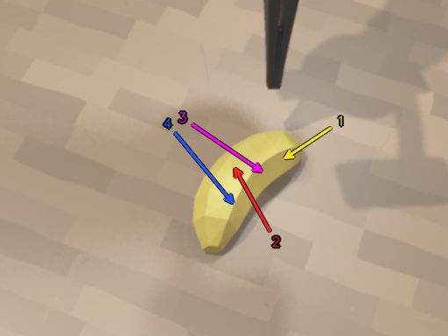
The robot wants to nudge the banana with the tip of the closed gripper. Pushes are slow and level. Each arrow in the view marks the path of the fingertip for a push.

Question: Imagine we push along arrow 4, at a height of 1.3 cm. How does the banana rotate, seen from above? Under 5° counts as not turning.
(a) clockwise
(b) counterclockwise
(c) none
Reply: b
